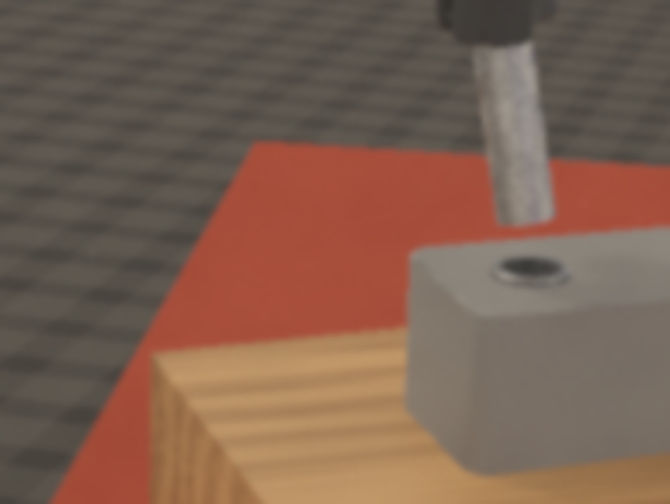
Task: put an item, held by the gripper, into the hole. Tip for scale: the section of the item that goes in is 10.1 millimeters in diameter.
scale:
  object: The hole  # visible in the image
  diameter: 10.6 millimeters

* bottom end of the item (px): [526, 218]
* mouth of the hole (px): [530, 267]
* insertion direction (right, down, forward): [-0.08, 0.95, 0.29]
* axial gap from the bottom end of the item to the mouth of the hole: 9.7 mm
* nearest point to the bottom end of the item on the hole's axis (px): [533, 213]
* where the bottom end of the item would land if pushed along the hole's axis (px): [523, 272]

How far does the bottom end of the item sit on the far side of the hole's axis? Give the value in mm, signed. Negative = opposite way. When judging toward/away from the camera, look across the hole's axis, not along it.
-3.0

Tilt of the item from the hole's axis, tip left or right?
right

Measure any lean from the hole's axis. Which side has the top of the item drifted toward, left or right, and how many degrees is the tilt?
Left, 11°
